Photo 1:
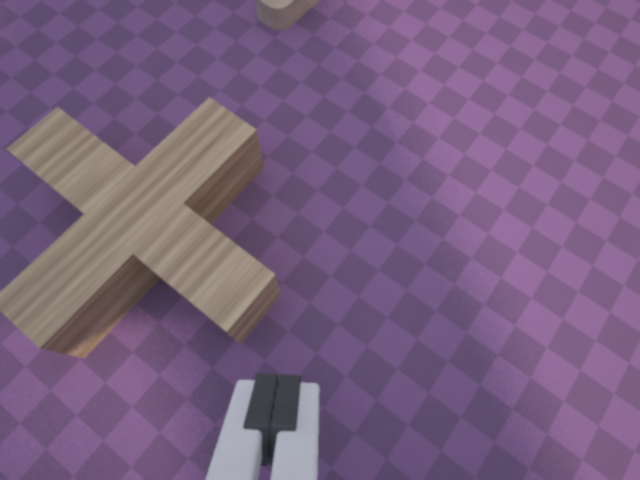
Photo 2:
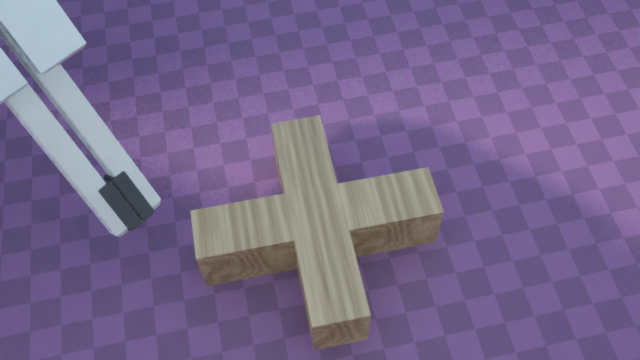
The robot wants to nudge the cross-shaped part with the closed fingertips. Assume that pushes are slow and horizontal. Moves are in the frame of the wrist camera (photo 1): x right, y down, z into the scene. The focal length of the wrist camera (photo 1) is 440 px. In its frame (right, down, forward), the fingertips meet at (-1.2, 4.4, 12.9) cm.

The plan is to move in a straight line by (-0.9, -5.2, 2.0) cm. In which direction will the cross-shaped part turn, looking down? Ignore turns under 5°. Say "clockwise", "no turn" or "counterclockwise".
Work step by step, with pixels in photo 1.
The push goes from (278, 391) to (257, 216).
In photo 1, it goes mostly up.
The center of mass is at (148, 224). Projected to the push's height, it's at (140, 215).
The push's line passes right of the center of mass.
Pushing up, right of the center of mass, turns it counterclockwise.
Answer: counterclockwise
